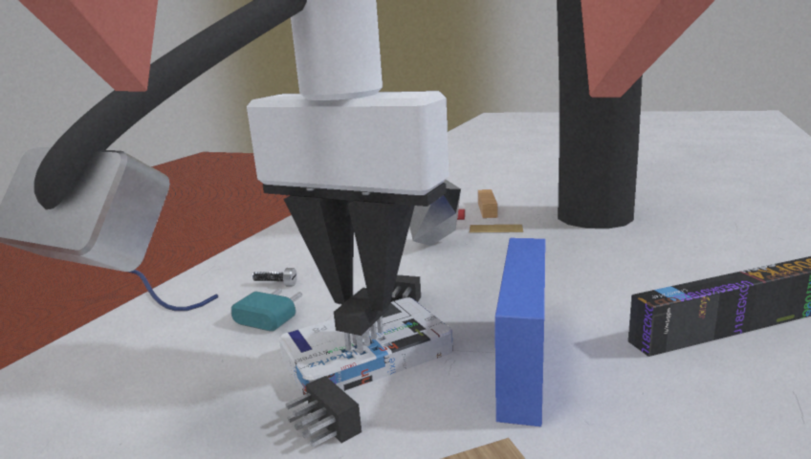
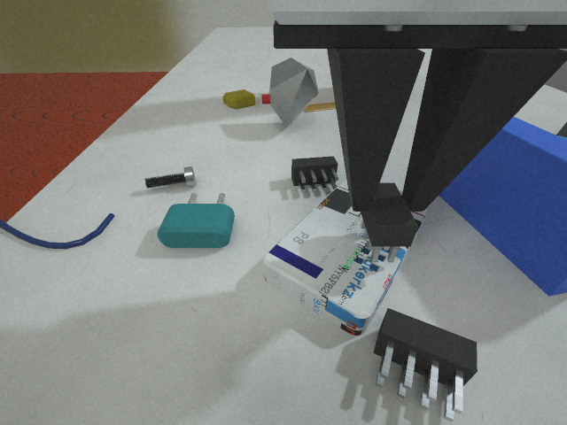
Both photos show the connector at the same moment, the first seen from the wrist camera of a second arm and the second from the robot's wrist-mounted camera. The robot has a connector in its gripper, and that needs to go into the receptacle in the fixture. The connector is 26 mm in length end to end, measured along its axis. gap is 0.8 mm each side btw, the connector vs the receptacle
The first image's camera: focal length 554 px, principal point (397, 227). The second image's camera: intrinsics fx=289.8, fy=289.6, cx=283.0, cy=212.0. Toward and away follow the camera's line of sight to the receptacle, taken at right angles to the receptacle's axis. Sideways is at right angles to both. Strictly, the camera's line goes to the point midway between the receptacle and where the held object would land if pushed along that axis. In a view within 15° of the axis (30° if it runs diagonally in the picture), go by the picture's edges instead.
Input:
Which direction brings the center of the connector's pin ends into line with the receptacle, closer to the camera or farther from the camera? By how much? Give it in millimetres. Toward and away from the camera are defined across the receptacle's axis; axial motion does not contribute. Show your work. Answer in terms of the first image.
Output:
The first image: lower end at (365, 340), receptacle at (366, 347)
The second image: lower end at (375, 242), receptacle at (376, 249)
Let g be the gap along the axis, d the offset away from the first image's camera, and s the offset to the right in the first image
s ≈ -0.3 mm
In the first image it looks 3.8 mm out along the axis: 0.86 g + 0.51 d = 3.8
In the second image it looks -1.1 mm across the axis (right is positive): -0.84 d + 0.54 s = -1.1
Solving: g = 3.8 mm, d = 1.1 mm
Final answer: closer, 1.1 mm
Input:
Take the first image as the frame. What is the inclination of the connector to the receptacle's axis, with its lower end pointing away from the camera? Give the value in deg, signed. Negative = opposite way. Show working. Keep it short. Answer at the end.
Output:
If it were straight, the connector would be seen about 60° from end-on
It's seen about 60° from end-on
Its top leans 60 - 60 = 0°
Final answer: 0
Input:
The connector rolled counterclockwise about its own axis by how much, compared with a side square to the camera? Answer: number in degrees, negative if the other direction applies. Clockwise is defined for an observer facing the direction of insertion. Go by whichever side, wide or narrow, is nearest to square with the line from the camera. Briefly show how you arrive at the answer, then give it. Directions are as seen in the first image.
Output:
Across its lower end, its midline runs from (357, 338) to (372, 342)
Square to the camera, that would run from (356, 341) to (373, 339)
So it's rolled about 33° clockwise
Final answer: -33
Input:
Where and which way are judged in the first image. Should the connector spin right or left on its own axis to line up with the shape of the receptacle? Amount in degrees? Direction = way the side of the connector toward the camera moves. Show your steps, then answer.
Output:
Across its lower end, its midline runs from (357, 338) to (372, 342)
Matched to the receptacle, that would run from (361, 336) to (368, 344)
So it's rolled about 36° right
Final answer: left, 36 degrees
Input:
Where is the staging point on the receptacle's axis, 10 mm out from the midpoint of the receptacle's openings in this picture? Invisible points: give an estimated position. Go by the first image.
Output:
(364, 332)
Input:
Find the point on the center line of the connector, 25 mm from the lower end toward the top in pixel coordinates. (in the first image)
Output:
(361, 302)
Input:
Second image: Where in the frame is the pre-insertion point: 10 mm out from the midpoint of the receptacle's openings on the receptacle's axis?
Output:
(380, 235)
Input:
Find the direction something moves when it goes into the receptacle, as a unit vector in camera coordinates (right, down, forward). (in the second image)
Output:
[0.00, 0.78, 0.63]
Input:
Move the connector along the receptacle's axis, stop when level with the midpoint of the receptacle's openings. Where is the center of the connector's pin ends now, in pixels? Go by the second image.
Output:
(374, 248)
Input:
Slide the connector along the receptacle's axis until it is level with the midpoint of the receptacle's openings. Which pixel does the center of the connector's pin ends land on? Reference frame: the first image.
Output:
(365, 346)
